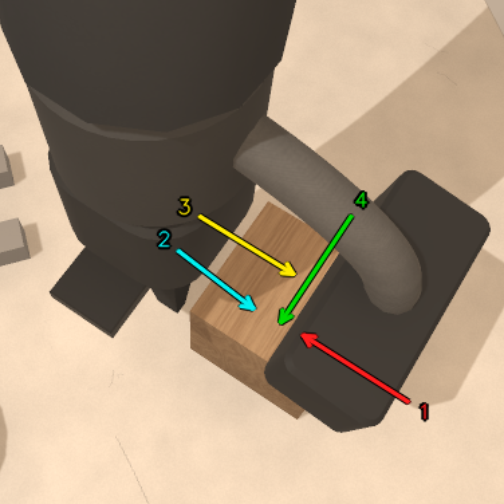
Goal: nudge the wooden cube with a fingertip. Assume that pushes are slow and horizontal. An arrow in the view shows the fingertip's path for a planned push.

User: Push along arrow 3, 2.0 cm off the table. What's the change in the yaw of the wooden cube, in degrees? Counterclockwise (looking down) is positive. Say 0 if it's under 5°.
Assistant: -25
